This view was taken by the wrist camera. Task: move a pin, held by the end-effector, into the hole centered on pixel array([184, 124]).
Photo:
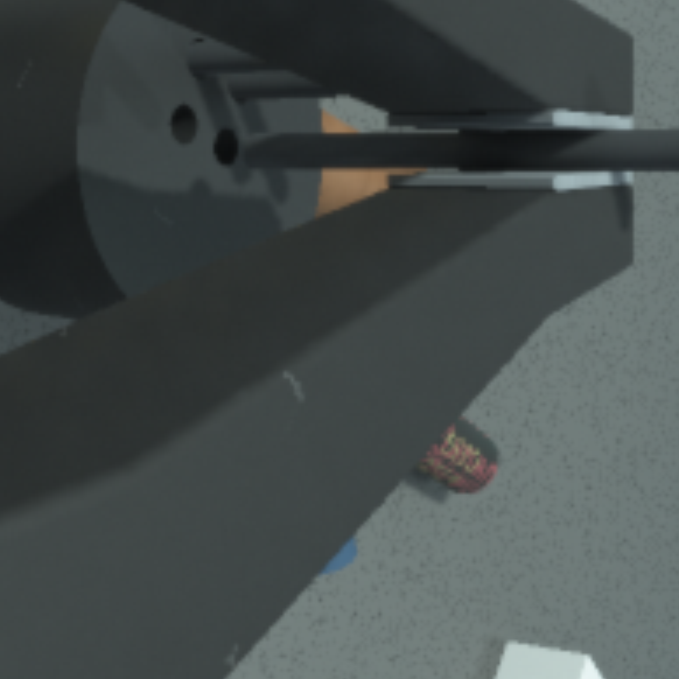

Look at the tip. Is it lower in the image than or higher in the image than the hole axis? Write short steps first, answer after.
Tip at (253, 151), hole at (184, 124)
Gap along the axis ≈ 12.9 mm
Pushed straight in, it lands at (182, 151)
Its miss has a component of 27.0 px toward the bottom of the picture
Scale that way ≈ 7.34 px/mm
Offset = 27.0 / 7.34 = 3.7 mm
Answer: Lower

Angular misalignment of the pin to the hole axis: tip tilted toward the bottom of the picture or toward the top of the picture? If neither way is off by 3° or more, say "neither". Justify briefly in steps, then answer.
Tip at (253, 151)
50 mm back along its center line: (614, 150)
If it were straight, that would be at (615, 151)
The difference has a component of 1.4 px toward the top of the picture
At about 9.15 px/mm, that's 1.4 / 9.15 = 0.2 mm
Its back end leans asin(0.2 / 50) = 0° that way
Answer: neither
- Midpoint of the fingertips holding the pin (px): (557, 150)
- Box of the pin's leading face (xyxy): [242, 133, 264, 169]
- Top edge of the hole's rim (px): (184, 103)
